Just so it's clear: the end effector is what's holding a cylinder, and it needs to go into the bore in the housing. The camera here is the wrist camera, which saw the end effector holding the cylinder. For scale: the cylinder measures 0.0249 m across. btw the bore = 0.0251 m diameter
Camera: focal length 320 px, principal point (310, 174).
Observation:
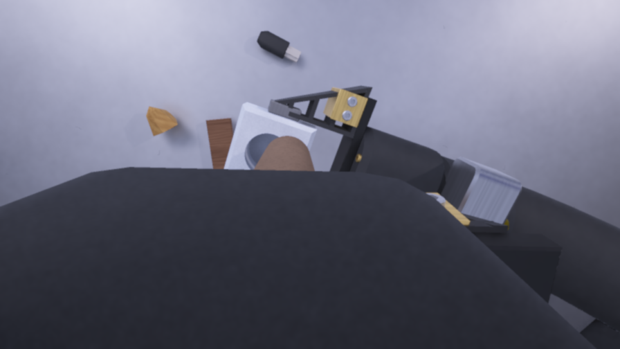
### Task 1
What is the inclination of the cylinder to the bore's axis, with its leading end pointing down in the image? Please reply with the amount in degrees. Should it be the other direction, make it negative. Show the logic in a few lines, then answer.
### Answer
Leading end at (287, 158)
20 mm back along its center line: (286, 165)
If it were straight, that would be at (286, 167)
The difference has a component of 2.0 px up in the image
At about 2.02 px/mm, that's 2.0 / 2.02 = 1.0 mm
Its tail end leans asin(1.0 / 20) = 3° that way, so its leading end points down in the image
Final answer: 3
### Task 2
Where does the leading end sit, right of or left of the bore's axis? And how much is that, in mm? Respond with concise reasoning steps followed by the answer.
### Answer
Leading end at (287, 158), bore at (267, 155)
Gap along the axis ≈ 8.7 mm
Pushed straight in, it lands at (287, 155)
Its miss has a component of 20.6 px right
Scale that way ≈ 1.78 px/mm
Offset = 20.6 / 1.78 = 11.6 mm
Final answer: right, 11.6 mm
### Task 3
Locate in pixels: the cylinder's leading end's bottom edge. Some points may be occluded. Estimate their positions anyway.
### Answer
(287, 177)
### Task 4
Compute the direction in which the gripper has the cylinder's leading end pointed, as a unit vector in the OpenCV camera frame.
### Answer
[-0.05, -0.23, 0.97]
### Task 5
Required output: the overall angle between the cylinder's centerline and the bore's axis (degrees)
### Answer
3°
